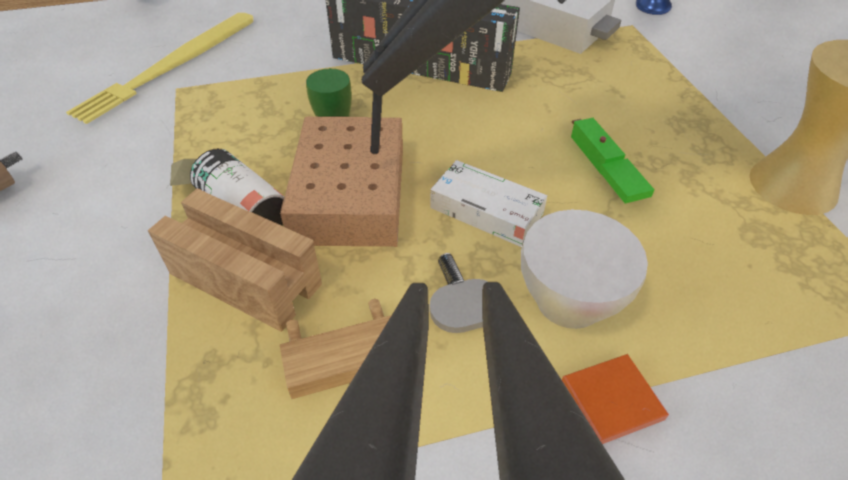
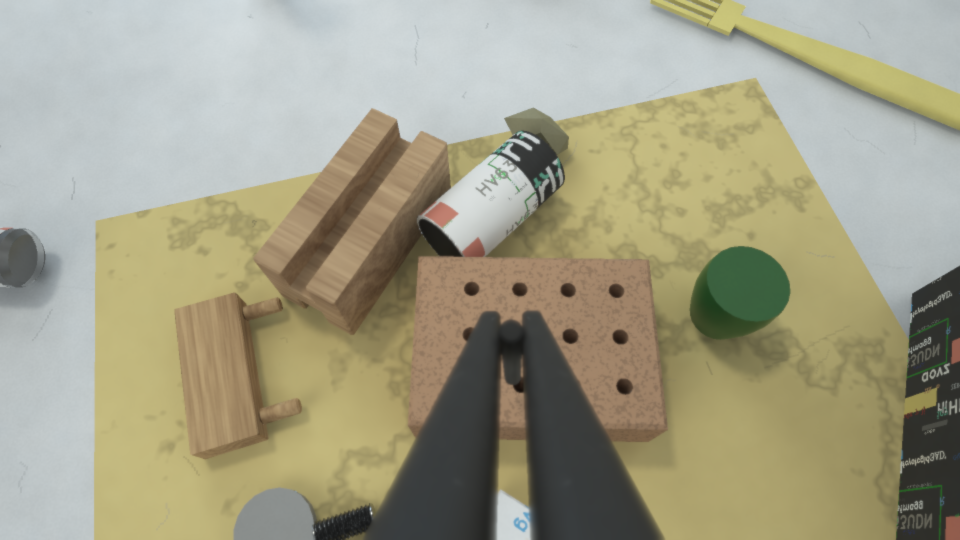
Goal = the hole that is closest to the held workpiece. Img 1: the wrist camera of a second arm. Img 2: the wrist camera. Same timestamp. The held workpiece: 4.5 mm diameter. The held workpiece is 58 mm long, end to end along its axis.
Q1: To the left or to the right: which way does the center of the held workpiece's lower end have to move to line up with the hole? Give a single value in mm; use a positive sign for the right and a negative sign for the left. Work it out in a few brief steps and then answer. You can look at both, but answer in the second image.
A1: Tip at (512, 377), hole at (521, 384)
Gap along the axis ≈ 11.7 mm
Pushed straight in, it lands at (510, 387)
Its miss has a component of 10.4 px to the left
Scale that way ≈ 3.4 px/mm
Offset = 10.4 / 3.4 = 3.1 mm
=> 3.1

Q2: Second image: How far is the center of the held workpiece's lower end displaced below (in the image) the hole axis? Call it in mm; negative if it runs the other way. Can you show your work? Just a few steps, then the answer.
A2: Tip at (512, 377), hole at (521, 384)
Gap along the axis ≈ 11.7 mm
Pushed straight in, it lands at (510, 387)
Its miss has a component of 2.4 px toward the bottom of the picture
Scale that way ≈ 3.37 px/mm
Offset = 2.4 / 3.37 = 0.7 mm
=> 0.7

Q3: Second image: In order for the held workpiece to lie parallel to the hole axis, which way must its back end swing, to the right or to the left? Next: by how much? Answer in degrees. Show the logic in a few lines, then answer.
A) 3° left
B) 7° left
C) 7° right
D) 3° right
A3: Tip at (512, 377)
50 mm back along its center line: (511, 339)
If it were straight, that would be at (523, 314)
The difference has a component of 13.0 px to the left
At about 5.01 px/mm, that's 13.0 / 5.01 = 2.6 mm
Its back end leans asin(2.6 / 50) = 3° that way, so its tip points to the right
=> D

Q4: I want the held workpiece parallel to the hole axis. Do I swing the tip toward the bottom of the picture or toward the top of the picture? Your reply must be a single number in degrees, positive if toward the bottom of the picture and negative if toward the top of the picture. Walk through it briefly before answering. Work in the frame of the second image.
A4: Tip at (512, 377)
50 mm back along its center line: (511, 339)
If it were straight, that would be at (523, 314)
The difference has a component of 24.4 px toward the bottom of the picture
At about 4.76 px/mm, that's 24.4 / 4.76 = 5.1 mm
Its back end leans asin(5.1 / 50) = 6° that way, so its tip points toward the top of the picture
=> 6
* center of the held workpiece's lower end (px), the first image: (374, 152)
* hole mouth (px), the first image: (374, 166)
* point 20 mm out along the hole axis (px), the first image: (372, 134)
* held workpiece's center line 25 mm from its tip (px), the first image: (376, 111)
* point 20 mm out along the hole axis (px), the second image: (525, 366)
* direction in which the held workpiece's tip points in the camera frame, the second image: [0.06, 0.32, 0.94]
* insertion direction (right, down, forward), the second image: [0.01, 0.42, 0.91]
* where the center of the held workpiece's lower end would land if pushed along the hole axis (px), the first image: (376, 170)
